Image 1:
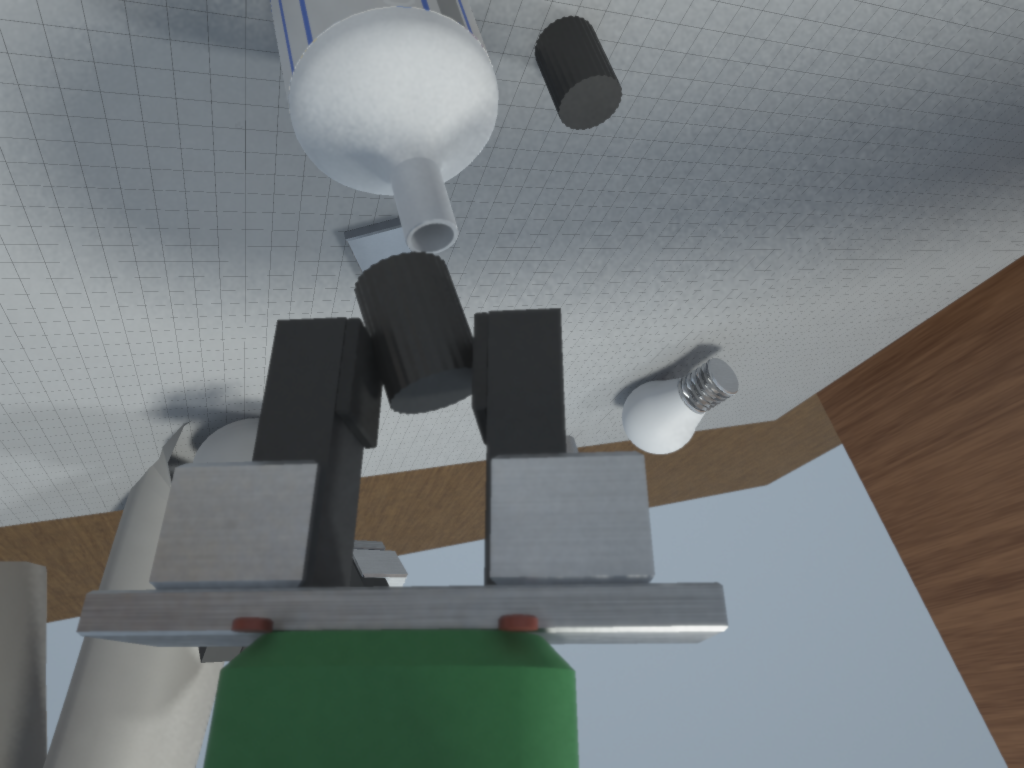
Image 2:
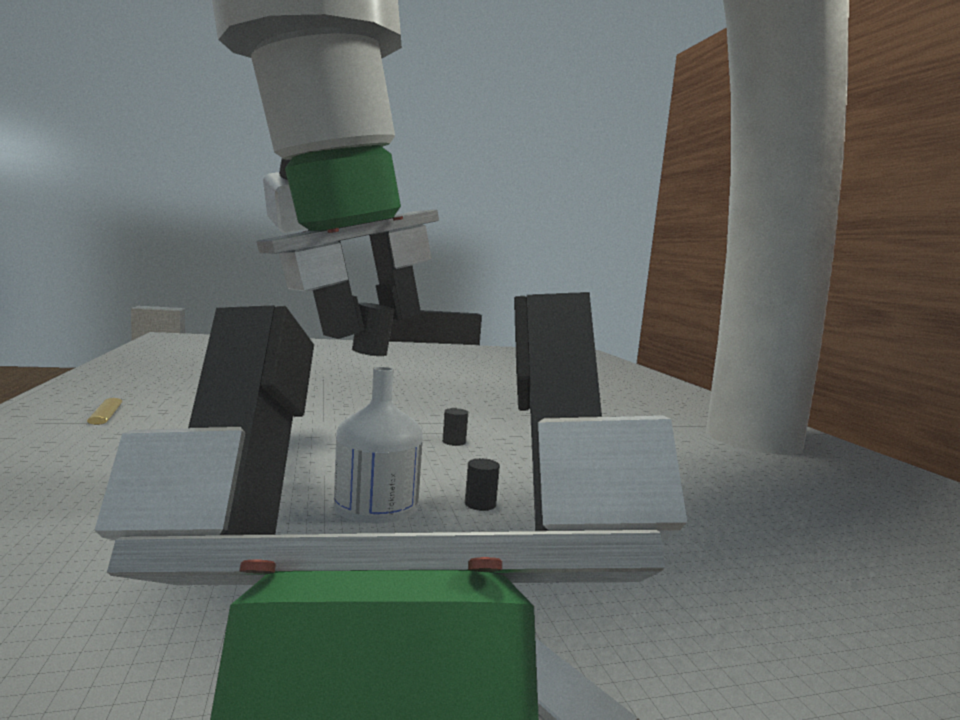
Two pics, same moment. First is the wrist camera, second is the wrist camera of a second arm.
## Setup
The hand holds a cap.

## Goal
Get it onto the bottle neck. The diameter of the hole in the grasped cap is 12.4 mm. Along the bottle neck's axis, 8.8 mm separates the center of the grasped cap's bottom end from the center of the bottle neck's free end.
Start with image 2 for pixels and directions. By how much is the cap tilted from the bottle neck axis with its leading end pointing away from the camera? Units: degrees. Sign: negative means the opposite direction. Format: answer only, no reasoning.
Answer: 2
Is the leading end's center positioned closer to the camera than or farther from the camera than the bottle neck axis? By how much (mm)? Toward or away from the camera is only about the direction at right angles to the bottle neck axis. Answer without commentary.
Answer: closer, 2.3 mm
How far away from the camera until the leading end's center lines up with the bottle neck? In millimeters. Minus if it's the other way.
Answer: 2.3
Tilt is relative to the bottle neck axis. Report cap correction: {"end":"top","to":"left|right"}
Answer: {"end":"top","to":"left"}
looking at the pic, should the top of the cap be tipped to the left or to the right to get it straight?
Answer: left
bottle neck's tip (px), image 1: (432, 238)
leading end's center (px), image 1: (401, 280)
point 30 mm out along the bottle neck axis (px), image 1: (468, 371)
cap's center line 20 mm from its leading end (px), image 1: (433, 374)
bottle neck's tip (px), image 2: (383, 368)
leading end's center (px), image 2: (369, 351)
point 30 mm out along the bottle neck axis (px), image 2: (386, 310)
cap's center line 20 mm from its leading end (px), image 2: (375, 313)
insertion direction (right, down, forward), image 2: [-0.08, 0.98, 0.17]
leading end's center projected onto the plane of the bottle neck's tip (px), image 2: (368, 369)
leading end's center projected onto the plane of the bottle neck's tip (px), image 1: (392, 242)
